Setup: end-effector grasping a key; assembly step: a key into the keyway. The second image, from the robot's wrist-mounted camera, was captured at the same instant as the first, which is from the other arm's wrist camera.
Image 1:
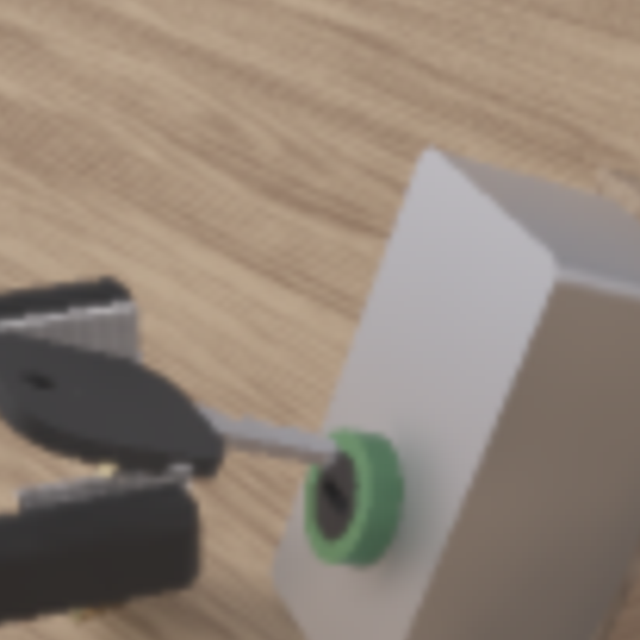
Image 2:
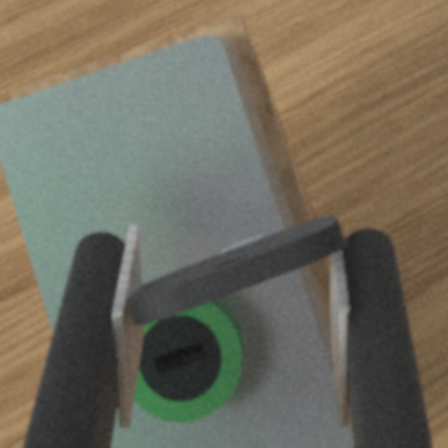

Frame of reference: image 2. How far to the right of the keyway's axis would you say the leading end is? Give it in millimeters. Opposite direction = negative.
10.3
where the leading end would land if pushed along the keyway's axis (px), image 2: (245, 234)
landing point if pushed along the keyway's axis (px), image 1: (416, 462)
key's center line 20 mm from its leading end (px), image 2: (239, 258)
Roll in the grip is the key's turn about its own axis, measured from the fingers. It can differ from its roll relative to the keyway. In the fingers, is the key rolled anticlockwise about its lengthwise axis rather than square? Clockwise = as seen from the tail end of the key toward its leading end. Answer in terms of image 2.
yes
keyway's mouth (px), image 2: (179, 358)
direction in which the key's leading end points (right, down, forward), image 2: [0.01, 0.21, 0.98]
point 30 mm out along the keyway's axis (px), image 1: (137, 470)
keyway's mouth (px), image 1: (335, 496)
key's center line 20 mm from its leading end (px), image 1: (197, 423)
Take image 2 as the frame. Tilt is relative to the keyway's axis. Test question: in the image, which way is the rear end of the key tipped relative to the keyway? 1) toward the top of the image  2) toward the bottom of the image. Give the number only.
1
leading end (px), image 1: (334, 450)
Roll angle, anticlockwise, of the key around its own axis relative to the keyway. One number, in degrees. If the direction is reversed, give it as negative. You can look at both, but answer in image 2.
1.3
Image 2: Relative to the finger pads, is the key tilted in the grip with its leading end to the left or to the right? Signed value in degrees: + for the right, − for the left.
-0.7
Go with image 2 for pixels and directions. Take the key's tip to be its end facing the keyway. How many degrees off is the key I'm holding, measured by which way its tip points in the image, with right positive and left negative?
-2.4°
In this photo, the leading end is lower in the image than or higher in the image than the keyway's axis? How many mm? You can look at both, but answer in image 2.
18.9 mm higher
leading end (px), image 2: (241, 247)
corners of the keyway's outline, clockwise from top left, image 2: (153, 357), (201, 341), (206, 358), (158, 374)
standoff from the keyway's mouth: 12.4 mm
